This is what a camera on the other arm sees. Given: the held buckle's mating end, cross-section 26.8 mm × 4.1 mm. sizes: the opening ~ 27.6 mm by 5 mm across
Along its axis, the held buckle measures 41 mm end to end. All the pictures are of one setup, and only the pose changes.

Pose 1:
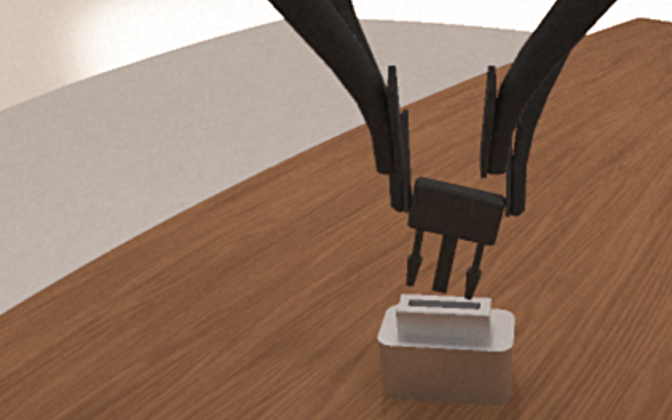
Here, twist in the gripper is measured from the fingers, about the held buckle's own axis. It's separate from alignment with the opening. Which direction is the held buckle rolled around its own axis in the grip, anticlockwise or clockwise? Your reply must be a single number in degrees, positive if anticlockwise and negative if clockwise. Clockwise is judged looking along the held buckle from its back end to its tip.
-1
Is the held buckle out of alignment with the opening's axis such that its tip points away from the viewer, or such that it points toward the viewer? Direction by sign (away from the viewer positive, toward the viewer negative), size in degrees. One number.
2
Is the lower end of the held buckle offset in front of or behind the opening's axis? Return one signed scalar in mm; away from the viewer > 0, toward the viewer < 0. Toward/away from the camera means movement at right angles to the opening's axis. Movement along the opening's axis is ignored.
-8.2
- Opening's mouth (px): x=444, y=304
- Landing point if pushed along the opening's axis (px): x=440, y=316

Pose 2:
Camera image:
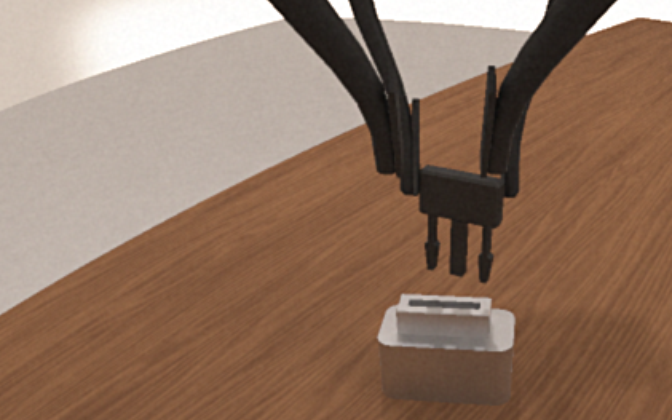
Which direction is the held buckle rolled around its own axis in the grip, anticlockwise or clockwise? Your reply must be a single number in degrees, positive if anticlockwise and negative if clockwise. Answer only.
-17
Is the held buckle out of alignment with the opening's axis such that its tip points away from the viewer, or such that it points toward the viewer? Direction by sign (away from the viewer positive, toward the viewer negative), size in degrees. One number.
1
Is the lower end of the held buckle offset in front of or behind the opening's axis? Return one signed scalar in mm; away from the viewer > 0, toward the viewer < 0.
4.3
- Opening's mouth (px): x=444, y=304
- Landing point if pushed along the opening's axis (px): x=458, y=298

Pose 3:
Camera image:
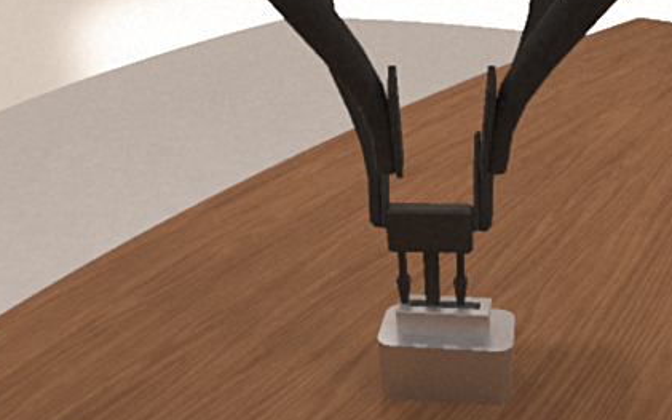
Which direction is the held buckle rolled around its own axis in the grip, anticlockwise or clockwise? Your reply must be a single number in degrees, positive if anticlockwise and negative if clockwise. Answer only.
3
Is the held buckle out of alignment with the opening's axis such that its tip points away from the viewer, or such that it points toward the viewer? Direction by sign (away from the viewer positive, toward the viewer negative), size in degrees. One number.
3
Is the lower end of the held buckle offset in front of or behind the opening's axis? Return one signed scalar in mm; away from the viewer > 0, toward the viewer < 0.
1.3
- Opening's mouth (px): x=444, y=304
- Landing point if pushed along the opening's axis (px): x=433, y=302

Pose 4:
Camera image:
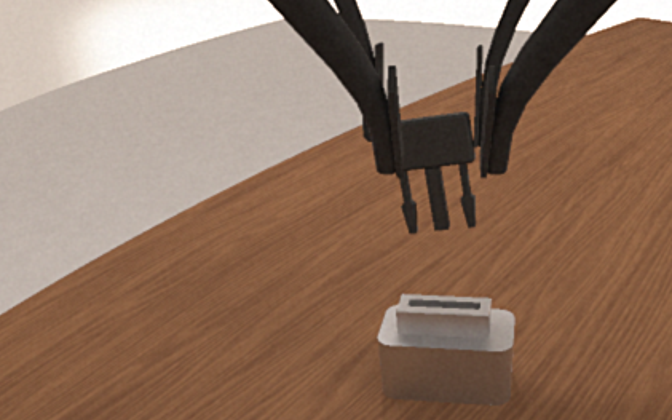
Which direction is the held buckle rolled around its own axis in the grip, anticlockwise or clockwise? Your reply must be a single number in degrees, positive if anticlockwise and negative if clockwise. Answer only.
-1
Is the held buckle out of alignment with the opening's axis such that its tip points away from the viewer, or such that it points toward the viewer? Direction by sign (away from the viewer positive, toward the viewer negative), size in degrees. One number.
-8
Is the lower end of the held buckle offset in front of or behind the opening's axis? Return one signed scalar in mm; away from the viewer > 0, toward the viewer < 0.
2.1
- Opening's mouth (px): x=444, y=304
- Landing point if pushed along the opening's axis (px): x=444, y=301

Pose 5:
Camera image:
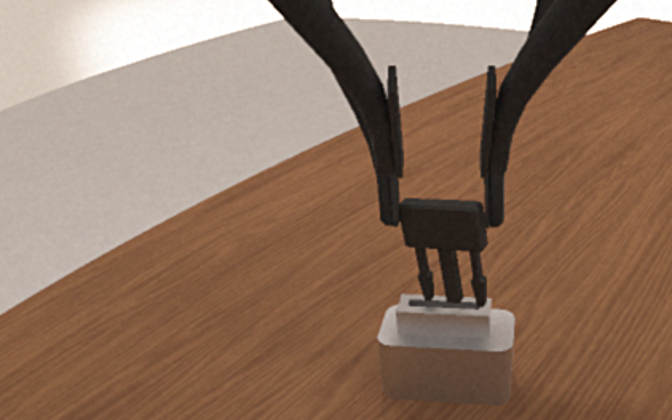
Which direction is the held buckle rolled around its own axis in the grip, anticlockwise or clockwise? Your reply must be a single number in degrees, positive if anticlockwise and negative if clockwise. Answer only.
-16
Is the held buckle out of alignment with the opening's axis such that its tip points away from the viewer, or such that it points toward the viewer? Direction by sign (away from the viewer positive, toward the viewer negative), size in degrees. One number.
0
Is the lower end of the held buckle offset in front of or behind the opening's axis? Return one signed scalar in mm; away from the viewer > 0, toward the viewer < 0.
-2.6
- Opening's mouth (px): x=444, y=304
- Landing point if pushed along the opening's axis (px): x=455, y=307

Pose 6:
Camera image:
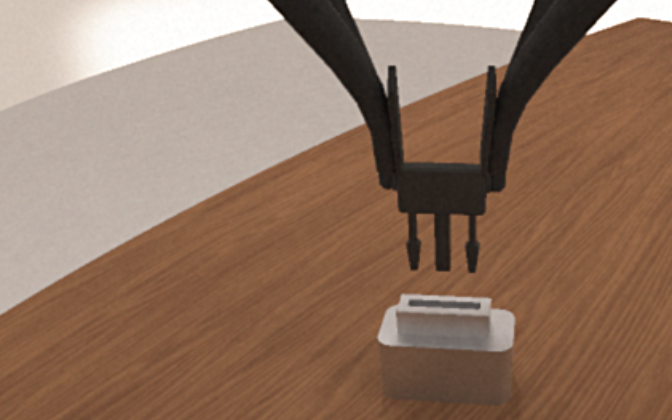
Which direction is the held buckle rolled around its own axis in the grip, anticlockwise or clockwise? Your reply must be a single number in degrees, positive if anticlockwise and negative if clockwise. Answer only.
0
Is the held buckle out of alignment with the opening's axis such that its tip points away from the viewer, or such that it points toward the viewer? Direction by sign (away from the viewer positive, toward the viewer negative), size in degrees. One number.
0
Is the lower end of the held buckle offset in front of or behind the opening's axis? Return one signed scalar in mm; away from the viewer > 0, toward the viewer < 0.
0.0
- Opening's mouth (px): x=444, y=304
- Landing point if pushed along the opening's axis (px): x=444, y=304

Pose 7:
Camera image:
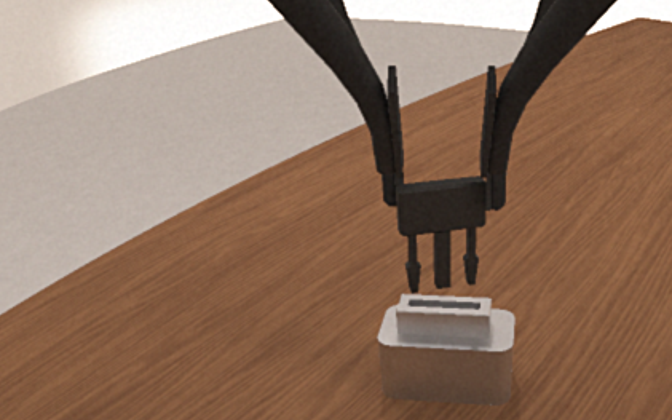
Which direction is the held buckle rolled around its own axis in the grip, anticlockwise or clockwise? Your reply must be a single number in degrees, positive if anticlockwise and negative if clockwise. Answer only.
22
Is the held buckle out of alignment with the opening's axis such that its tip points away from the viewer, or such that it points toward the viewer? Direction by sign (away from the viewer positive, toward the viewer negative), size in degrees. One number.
0
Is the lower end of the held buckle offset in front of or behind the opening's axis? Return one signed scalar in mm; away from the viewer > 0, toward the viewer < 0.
-5.1
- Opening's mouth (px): x=444, y=304
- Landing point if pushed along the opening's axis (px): x=443, y=311

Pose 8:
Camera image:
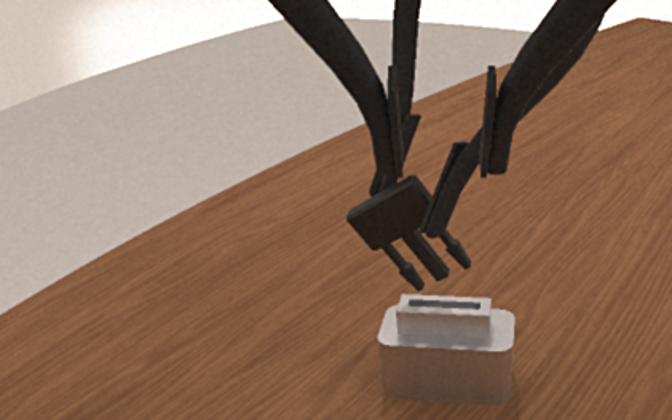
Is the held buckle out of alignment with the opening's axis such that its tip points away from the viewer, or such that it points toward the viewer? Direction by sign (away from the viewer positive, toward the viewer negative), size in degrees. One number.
2
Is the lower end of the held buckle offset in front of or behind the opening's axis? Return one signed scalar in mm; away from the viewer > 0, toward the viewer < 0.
2.6
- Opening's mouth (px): x=444, y=304
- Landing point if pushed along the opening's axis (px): x=444, y=300
